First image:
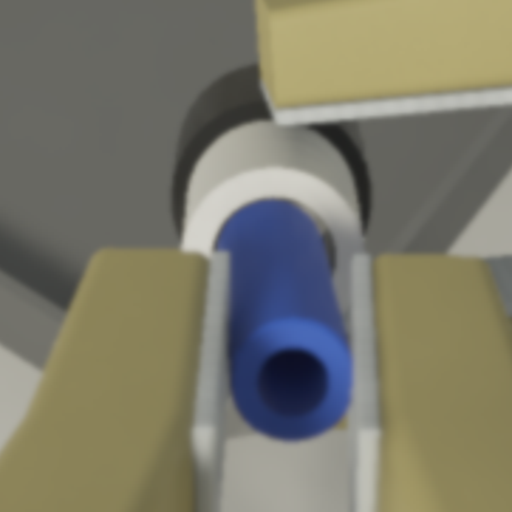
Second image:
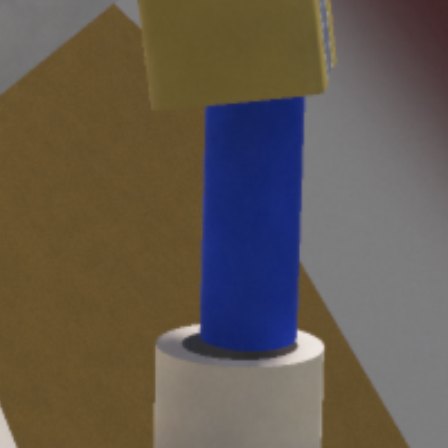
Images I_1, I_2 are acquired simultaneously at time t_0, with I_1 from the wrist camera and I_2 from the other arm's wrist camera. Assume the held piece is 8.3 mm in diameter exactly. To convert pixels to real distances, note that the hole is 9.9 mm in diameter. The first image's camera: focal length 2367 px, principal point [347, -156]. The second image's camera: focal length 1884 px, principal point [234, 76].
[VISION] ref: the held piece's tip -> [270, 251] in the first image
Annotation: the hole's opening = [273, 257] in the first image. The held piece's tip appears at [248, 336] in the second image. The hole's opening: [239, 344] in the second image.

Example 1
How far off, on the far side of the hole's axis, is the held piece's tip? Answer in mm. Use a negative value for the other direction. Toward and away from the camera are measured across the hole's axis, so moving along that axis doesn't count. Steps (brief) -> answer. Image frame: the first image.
The first image: tip at [270, 251], hole at [273, 257]
The second image: tip at [248, 336], hole at [239, 344]
Let g be the gap along the axis, d the offset away from the first image's camera, and s the offset to the right in the first image
s ≈ -0.2 mm
In the first image it looks -0.5 mm out along the axis: 0.28 g + 0.96 d = -0.5
In the second image it looks 0.7 mm out along the axis: 0.97 g + 0.01 d - 0.26 s = 0.7
Solving: g = 0.7 mm, d = -0.7 mm
Answer: -0.7
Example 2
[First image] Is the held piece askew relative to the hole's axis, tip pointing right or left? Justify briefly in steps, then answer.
Tip at [270, 251]
30 mm back along its center line: [292, 375]
If it were straight, that would be at [273, 378]
The difference has a component of 18.3 px right
At about 15.33 px/mm, that's 18.3 / 15.33 = 1.2 mm
Its tail end leans asin(1.2 / 30) = 2° that way, so its tip points left
Answer: Left
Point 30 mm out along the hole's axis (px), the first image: [277, 385]
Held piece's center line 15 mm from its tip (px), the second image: [253, 163]
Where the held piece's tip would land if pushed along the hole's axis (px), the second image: [247, 343]
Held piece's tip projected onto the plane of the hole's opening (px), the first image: [270, 249]
